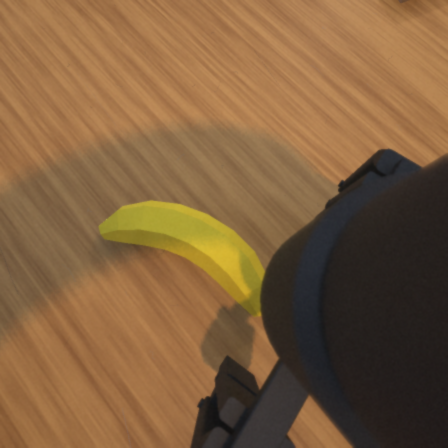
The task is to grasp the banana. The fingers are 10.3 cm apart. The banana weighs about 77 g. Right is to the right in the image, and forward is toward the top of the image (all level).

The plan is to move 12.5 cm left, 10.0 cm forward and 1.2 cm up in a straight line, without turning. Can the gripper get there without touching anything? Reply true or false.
true
